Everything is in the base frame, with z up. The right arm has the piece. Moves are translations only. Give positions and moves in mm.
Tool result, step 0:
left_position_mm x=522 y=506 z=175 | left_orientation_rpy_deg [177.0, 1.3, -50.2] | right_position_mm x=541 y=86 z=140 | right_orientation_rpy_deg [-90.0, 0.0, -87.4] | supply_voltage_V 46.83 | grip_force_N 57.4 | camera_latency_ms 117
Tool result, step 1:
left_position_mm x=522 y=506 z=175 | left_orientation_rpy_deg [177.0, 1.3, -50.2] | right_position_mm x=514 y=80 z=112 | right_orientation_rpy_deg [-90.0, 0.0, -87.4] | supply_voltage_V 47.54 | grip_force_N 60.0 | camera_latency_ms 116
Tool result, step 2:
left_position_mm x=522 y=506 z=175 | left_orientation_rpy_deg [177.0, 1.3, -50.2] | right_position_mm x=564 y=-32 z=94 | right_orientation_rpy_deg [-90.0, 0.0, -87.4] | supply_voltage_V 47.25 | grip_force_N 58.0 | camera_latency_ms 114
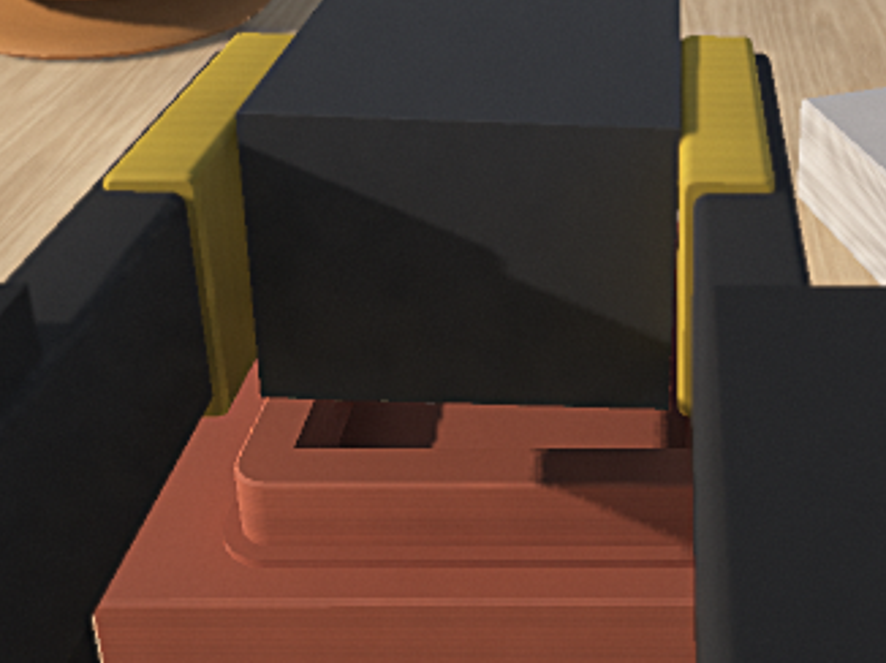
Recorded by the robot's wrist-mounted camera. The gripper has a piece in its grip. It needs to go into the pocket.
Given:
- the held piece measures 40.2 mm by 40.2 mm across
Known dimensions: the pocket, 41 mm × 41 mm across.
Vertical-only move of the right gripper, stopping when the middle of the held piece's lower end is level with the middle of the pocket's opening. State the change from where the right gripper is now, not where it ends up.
x=0 y=0 z=-13
